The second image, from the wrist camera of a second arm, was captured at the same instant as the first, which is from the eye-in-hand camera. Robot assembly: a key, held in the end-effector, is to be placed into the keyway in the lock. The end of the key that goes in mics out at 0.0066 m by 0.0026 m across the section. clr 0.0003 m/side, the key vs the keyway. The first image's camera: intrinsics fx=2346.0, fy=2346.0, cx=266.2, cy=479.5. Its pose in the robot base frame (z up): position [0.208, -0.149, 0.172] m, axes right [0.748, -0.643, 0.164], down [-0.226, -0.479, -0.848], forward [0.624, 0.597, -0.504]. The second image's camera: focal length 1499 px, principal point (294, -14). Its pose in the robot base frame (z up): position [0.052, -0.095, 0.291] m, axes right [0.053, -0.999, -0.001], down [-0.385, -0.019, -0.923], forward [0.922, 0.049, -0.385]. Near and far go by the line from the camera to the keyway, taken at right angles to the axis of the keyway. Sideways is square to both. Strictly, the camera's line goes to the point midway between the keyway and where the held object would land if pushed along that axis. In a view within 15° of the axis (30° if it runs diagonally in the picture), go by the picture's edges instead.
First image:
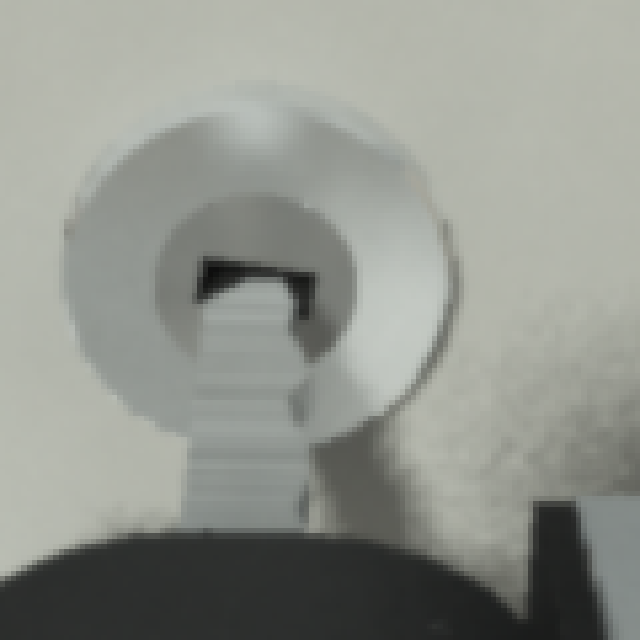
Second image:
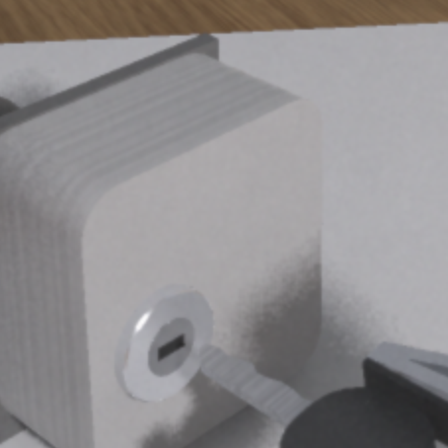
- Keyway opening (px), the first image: (255, 288)
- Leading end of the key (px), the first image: (264, 301)
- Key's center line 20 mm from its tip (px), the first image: (254, 476)
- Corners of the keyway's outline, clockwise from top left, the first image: (202, 256), (318, 273), (309, 319), (194, 302)
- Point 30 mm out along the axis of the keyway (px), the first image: (252, 548)
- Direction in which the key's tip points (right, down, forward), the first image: [0.03, -0.50, 0.86]
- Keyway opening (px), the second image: (171, 346)
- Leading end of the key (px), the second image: (203, 351)
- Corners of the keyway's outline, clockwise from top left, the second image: (157, 348), (184, 332), (184, 345), (158, 361)
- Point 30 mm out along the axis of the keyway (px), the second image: (278, 414)
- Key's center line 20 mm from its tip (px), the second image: (274, 397)
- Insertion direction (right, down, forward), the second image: [-0.72, -0.27, 0.64]
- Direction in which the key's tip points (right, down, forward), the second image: [-0.70, -0.27, 0.66]
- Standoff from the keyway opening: 9.6 mm
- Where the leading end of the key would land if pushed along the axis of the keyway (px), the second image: (170, 330)
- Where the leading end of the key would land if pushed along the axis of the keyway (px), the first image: (265, 230)
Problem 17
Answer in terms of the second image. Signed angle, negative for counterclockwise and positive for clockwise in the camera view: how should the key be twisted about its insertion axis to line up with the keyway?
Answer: 9.0°
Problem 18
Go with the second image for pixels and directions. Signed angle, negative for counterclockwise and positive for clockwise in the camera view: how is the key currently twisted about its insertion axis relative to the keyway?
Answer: -9.0°
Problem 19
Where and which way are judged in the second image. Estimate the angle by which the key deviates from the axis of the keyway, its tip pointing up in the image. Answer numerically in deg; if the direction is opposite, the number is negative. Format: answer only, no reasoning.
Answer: 0.9
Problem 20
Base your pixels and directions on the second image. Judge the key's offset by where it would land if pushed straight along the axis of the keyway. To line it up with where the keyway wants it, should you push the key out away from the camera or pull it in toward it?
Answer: Push out
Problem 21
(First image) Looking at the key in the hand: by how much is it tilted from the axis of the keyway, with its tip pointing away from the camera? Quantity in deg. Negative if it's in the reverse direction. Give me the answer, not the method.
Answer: 0.4
